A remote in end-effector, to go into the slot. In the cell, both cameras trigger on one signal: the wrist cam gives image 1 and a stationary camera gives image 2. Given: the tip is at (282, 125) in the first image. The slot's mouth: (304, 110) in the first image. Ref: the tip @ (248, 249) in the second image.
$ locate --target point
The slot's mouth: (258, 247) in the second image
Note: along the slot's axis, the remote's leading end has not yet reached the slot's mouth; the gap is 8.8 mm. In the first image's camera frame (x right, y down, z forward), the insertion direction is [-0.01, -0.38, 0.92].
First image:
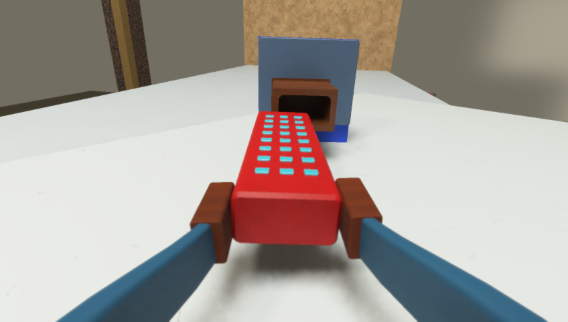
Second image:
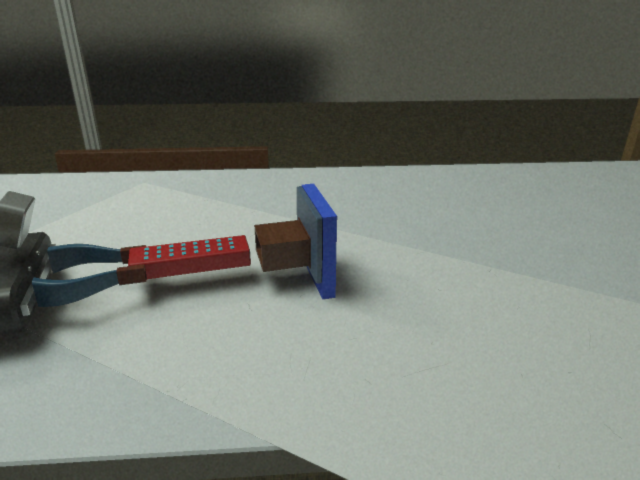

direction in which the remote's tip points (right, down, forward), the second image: [0.96, -0.12, 0.24]
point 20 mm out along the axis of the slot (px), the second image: (238, 250)
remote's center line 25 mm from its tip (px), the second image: (224, 252)
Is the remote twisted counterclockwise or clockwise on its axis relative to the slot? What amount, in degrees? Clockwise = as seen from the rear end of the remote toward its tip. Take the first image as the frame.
0.8° clockwise
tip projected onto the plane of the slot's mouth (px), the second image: (256, 248)
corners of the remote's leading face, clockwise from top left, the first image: (259, 112), (307, 114), (305, 138), (259, 136)
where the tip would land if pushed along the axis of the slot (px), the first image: (282, 122)
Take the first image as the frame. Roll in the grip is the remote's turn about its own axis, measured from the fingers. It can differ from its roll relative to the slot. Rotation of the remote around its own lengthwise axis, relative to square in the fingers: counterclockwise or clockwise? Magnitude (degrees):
4.3° clockwise
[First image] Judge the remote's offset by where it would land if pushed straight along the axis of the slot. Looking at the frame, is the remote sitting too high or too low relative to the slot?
Too low
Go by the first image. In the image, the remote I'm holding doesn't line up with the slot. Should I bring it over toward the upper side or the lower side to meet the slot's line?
upper
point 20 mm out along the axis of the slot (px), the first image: (306, 117)
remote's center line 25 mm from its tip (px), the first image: (283, 136)
